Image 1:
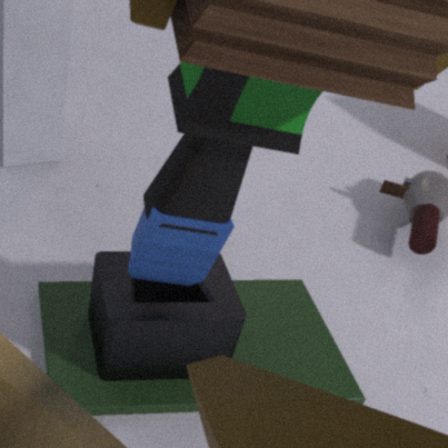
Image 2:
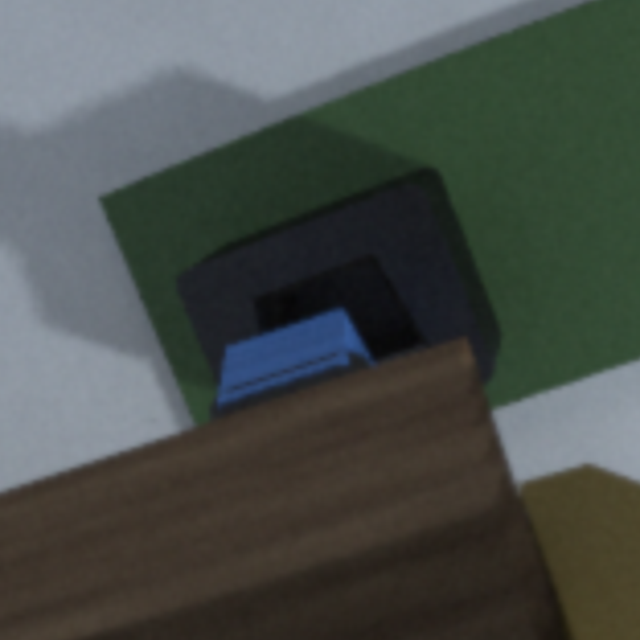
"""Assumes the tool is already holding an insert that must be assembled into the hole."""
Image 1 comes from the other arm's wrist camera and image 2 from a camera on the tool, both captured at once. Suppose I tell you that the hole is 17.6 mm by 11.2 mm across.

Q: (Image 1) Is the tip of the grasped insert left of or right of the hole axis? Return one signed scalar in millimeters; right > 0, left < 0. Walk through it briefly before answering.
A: Tip at (158,267), hole at (168,283)
Gap along the axis ≈ 6.0 mm
Pushed straight in, it lands at (154,288)
Its miss has a component of 12.4 px left
Scale that way ≈ 4.37 px/mm
Offset = 12.4 / 4.37 = 2.8 mm
Answer: -2.8
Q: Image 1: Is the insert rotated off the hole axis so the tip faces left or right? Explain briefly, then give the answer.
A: Tip at (158,267)
50 mm back along its center line: (254,66)
If it were straight, that would be at (205,38)
The difference has a component of 53.2 px right
At about 5.99 px/mm, that's 53.2 / 5.99 = 8.9 mm
Its rear end leans asin(8.9 / 50) = 10° that way, so its tip points left
Answer: Left
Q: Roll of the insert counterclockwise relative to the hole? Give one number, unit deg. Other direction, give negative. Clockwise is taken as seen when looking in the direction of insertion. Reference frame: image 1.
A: -3
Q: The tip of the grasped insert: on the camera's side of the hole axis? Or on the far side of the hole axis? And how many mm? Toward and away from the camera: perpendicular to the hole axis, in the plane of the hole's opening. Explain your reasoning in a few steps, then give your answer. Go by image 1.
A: Image 1: tip at (158,267), hole at (168,283)
Image 2: tip at (300,361), hole at (333,327)
Let g be the gap along the axis, d the offset away from image 1's camera, and s the offset to the right in image 1
s ≈ -2.8 mm
In image 1 it looks 3.1 mm out along the axis: 0.78 g + 0.62 d + 0.01 s = 3.1
In image 2 it looks 5.3 mm out along the axis: 0.27 g - 0.74 d - 0.61 s = 5.3
Solving: g = 6.1 mm, d = -2.6 mm
Answer: 2.6 mm to the camera's side
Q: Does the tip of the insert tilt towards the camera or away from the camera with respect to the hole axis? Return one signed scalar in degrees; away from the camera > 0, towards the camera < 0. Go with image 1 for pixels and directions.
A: 7
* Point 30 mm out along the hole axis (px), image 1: (193,169)
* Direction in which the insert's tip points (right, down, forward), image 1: [-0.23, 0.59, 0.78]
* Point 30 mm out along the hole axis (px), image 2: (281,395)
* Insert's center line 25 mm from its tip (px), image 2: (300,450)
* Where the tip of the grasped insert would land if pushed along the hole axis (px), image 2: (310,349)
